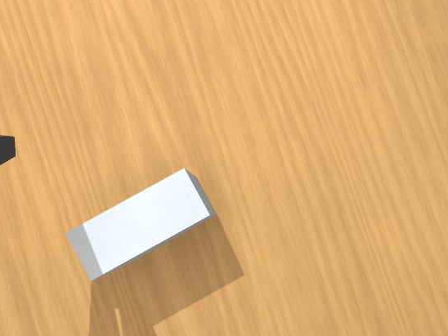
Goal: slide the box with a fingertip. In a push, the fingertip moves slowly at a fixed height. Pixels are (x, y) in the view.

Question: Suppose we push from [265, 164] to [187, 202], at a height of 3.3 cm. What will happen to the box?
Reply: It slides along with almost no turn.
